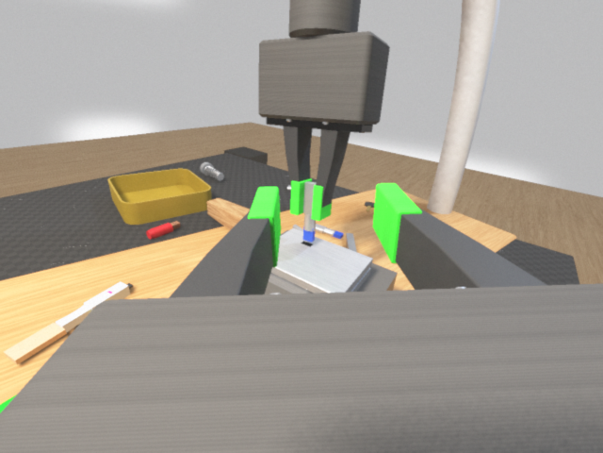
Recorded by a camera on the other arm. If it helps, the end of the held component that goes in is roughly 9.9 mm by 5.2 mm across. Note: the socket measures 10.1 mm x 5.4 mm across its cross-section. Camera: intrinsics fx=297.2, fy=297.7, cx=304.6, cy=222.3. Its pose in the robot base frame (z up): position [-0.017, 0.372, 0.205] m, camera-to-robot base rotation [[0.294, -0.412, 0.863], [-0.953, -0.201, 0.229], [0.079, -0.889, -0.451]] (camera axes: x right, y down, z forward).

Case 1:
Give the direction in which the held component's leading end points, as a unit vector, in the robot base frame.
[-0.11, -0.05, -0.99]

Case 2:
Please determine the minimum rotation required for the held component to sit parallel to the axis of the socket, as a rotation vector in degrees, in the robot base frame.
[3, -6, 0]

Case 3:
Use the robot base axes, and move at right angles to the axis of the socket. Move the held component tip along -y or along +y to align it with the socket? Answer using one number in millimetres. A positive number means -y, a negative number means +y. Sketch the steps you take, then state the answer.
Move right ≈ -1.2 mm, along [0.24, -0.97, 0.00]
Move farther from the camera ≈ 0.8 mm, along [0.97, 0.24, 0.00]
y: -1.2 × -0.97 + 0.8 × 0.24 = 1.4 mm
=> -1.4

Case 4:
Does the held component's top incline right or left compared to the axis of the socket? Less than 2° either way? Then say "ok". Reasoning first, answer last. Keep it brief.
Leading end at (308, 240)
50 mm back along its center line: (312, 189)
If it were straight, that would be at (313, 191)
The difference has a component of 1.5 px left
At about 1.12 px/mm, that's 1.5 / 1.12 = 1.3 mm
Its top leans asin(1.3 / 50) = 1° that way, so its leading end points right
=> ok

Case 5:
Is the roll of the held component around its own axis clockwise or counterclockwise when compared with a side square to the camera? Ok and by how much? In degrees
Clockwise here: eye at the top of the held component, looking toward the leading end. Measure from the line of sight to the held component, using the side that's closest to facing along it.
Unclear from this view: somewhere between 55° clockwise and 10° clockwise. A closer look or another angle would help.

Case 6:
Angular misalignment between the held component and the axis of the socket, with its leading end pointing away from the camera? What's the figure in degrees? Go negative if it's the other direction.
-7

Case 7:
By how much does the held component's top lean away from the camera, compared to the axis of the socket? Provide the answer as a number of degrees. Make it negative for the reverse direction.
7

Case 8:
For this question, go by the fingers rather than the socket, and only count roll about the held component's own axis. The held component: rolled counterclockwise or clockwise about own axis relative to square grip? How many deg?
Unclear from this view: somewhere between 29° clockwise and 16° counterclockwise. A closer look or another angle would help.

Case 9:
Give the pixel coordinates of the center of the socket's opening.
(307, 243)

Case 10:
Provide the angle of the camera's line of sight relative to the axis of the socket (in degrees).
59

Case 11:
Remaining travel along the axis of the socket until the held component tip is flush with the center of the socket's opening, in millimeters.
4.6 mm

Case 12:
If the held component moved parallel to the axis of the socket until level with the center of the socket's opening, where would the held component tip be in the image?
(308, 244)
